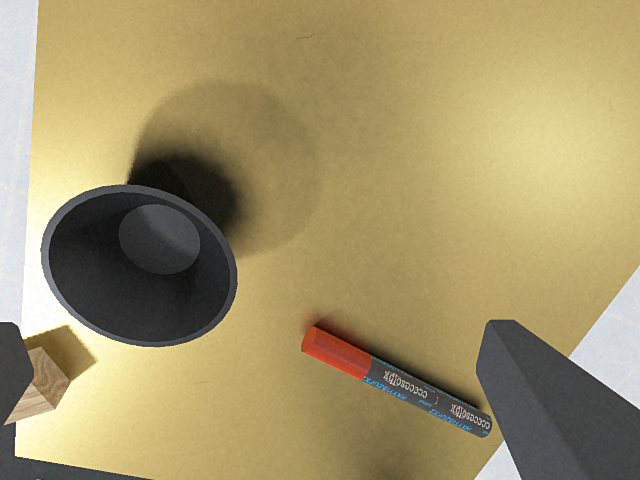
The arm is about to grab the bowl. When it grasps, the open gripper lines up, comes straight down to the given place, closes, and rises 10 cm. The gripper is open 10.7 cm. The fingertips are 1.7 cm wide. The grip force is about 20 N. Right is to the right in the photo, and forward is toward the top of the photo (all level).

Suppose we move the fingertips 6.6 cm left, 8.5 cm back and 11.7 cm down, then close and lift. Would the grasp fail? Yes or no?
Yes

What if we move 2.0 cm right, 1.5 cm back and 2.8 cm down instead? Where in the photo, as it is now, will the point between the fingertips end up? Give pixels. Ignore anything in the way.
(332, 319)

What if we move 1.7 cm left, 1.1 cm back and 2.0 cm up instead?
(173, 454)
